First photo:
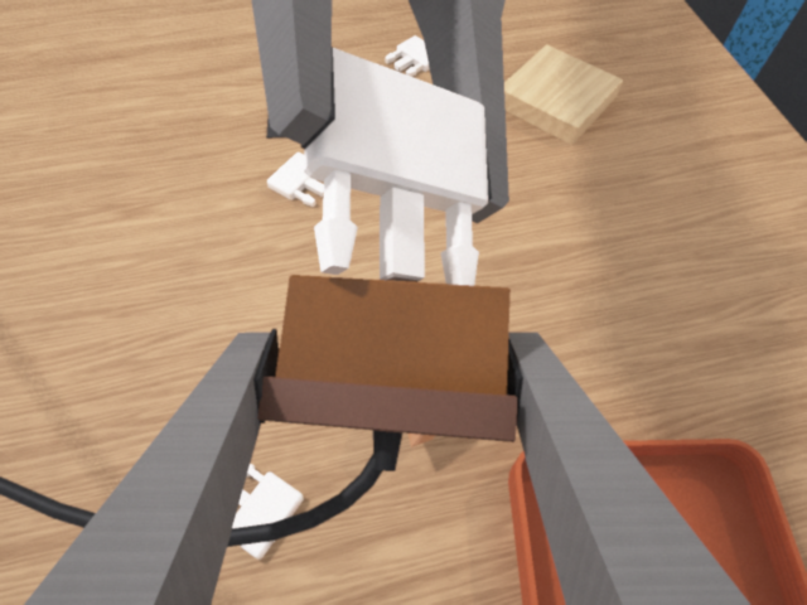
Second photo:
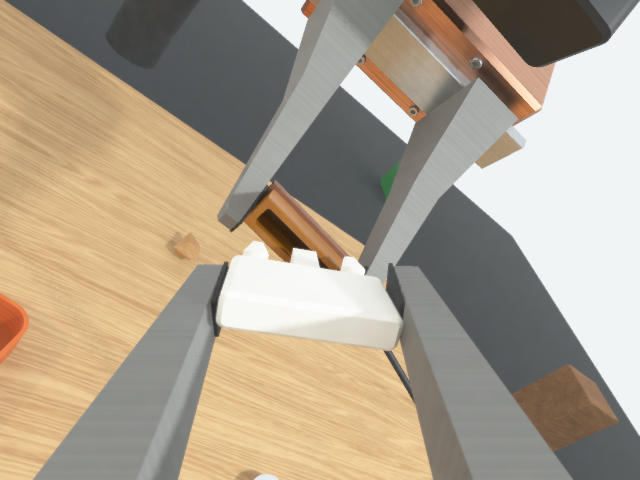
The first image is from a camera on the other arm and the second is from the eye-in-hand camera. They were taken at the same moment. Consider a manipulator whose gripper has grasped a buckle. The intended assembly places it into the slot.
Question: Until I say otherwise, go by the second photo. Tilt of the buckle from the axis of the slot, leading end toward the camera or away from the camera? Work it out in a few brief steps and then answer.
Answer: If it were straight, the buckle would be seen about 15° from end-on
It's seen about 19° from end-on
Its back end leans 19 - 15 = 4° away from the camera, so its leading end points toward the camera
=> toward
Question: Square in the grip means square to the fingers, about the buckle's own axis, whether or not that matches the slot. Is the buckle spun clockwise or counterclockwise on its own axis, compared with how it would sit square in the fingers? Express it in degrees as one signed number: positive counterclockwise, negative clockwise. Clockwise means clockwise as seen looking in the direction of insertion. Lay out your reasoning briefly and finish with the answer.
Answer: Across its leading end, its midline runs from [250, 248] to [353, 265]
Square in the fingers, that would run from [250, 257] to [354, 256]
So it's rolled about 10° clockwise
=> -10
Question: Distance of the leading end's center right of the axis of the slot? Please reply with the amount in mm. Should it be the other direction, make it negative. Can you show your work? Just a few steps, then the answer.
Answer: Leading end at [302, 257], slot at [303, 256]
Gap along the axis ≈ 1.2 mm
Pushed straight in, it lands at [303, 256]
Its miss has a component of 0.2 px left
Scale that way ≈ 3.68 px/mm
Offset = 0.2 / 3.68 = 0.1 mm
=> -0.1
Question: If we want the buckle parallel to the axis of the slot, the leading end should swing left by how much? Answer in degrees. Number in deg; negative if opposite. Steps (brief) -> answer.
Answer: Leading end at [302, 257]
30 mm back along its center line: [309, 305]
If it were straight, that would be at [300, 296]
The difference has a component of 9.2 px right
At about 4.91 px/mm, that's 9.2 / 4.91 = 1.9 mm
Its back end leans asin(1.9 / 30) = 4° that way, so its leading end points left
=> -4
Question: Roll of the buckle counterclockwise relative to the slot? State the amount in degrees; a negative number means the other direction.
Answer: 35
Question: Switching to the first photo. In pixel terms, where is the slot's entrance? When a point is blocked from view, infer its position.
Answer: [400, 288]
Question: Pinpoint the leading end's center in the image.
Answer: [401, 281]
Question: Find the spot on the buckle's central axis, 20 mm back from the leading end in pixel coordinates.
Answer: [401, 174]
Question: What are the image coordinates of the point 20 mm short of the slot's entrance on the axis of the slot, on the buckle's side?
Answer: [409, 180]
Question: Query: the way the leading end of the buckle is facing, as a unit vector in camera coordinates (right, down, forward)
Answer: [0.00, 0.97, -0.24]
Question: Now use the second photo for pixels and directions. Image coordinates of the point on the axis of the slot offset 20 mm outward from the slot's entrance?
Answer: [301, 279]
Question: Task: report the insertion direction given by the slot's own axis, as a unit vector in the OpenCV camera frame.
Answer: [-0.02, -0.23, 0.97]
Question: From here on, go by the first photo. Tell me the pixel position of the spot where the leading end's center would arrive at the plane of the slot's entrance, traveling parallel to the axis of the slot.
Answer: [401, 288]
